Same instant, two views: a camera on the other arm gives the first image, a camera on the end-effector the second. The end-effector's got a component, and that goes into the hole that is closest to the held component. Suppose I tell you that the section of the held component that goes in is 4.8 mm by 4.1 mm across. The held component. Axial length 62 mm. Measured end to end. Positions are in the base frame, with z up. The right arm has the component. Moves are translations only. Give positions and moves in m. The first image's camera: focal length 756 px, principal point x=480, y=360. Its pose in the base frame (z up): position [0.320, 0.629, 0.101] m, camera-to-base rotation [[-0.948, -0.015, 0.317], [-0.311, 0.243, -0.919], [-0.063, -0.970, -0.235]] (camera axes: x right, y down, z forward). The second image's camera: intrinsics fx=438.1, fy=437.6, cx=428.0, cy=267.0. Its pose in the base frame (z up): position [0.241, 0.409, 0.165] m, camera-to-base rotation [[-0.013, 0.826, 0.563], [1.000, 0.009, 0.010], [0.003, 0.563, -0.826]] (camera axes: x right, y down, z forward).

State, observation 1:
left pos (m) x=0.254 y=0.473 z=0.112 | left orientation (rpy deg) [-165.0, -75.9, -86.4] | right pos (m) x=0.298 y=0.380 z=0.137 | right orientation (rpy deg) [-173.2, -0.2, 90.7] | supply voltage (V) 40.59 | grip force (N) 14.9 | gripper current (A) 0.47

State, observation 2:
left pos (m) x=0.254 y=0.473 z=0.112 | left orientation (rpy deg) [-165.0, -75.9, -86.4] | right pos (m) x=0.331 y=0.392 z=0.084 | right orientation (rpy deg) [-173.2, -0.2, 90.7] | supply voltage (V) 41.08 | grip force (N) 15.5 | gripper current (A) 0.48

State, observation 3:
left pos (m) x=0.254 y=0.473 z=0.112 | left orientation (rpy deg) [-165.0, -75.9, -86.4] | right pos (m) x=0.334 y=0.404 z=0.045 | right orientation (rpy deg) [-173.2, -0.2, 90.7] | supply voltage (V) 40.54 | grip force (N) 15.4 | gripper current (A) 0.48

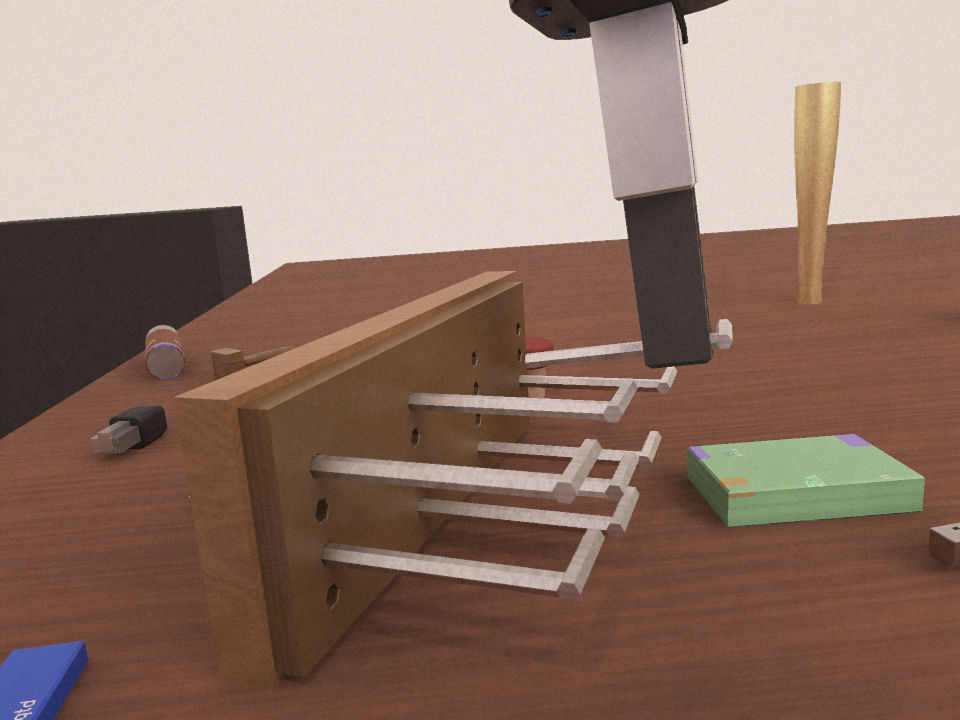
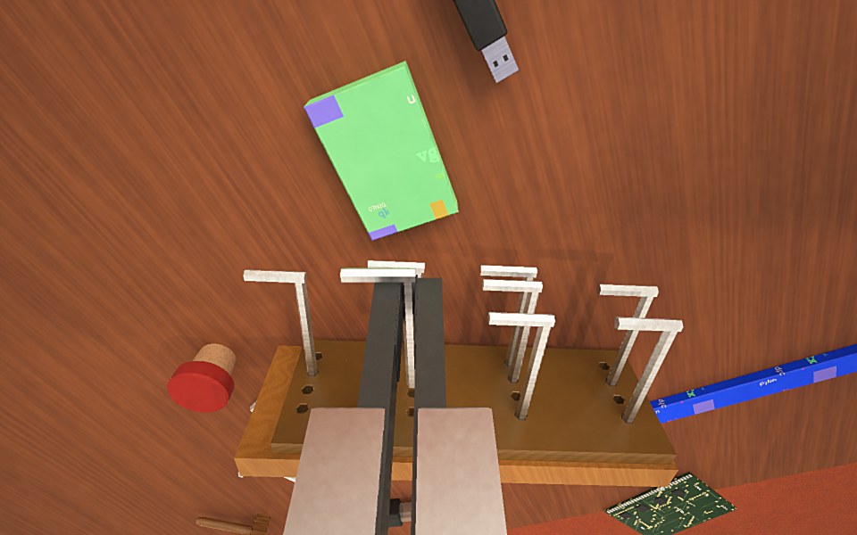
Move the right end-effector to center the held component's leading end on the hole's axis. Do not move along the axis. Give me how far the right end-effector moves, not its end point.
x=0.000 y=0.001 z=0.000
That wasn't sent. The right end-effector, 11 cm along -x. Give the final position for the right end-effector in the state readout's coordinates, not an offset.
x=0.224 y=0.404 z=0.045
